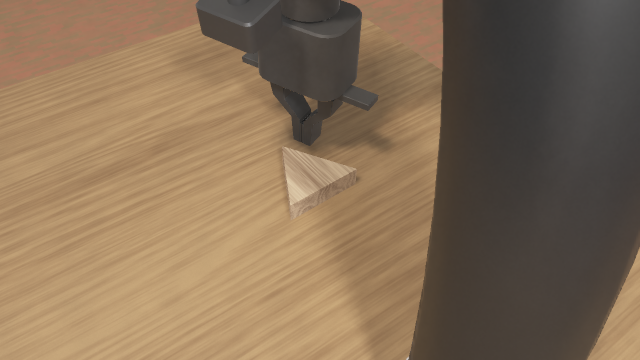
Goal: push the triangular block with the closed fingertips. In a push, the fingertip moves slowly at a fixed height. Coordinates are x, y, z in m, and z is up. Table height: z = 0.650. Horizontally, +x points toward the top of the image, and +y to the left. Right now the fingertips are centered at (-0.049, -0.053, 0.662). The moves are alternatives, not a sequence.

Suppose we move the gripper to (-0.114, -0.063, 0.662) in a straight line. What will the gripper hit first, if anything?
The triangular block

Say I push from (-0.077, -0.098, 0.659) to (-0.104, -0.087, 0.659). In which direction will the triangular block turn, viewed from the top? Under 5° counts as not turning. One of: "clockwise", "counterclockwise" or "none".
clockwise

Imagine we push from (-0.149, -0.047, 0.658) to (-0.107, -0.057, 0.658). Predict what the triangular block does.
It slides, and turns clockwise by about 25° (seen from above).

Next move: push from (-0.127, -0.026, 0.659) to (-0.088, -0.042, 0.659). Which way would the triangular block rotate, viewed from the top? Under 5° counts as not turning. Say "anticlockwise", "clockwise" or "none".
clockwise

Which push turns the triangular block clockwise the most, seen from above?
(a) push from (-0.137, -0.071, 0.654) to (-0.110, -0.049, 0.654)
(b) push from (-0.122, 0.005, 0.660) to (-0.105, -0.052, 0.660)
(a)

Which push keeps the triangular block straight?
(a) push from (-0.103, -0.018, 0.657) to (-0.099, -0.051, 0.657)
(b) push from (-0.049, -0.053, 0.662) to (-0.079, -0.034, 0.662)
(a)

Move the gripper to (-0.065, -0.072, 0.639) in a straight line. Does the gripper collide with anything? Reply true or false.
true
